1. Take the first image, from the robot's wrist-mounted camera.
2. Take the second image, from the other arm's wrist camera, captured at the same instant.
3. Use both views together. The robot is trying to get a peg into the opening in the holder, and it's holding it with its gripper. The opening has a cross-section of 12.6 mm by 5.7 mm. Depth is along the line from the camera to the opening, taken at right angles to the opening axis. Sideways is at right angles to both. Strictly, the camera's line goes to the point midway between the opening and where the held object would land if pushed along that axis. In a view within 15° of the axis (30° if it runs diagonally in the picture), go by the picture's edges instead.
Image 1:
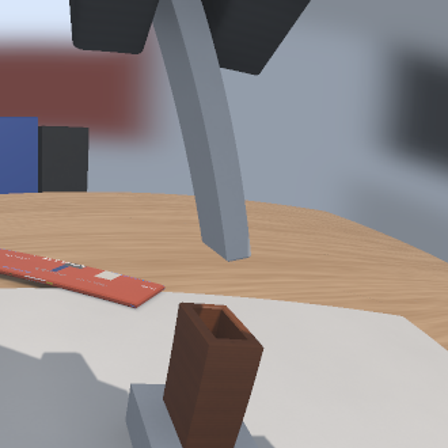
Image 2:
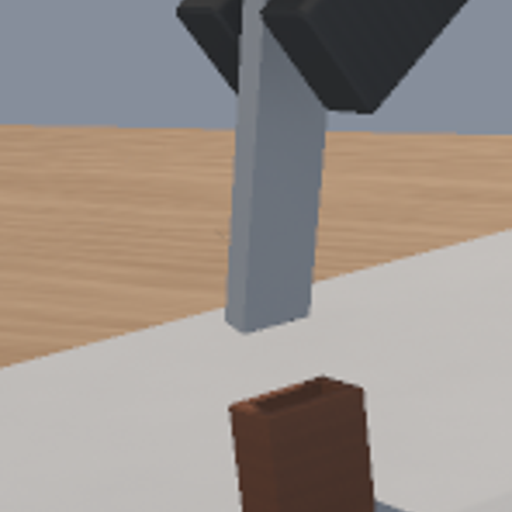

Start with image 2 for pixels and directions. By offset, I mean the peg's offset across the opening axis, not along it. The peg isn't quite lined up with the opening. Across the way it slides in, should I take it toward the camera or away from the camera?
away

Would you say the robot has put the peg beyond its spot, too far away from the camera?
No

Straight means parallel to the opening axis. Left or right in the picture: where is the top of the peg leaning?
Right

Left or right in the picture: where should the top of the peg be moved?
Left

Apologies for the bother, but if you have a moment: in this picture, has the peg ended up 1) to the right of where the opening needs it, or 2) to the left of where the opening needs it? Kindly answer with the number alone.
2

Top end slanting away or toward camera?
toward

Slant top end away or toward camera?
away

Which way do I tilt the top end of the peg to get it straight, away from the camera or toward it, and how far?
Away from the camera, 14 degrees
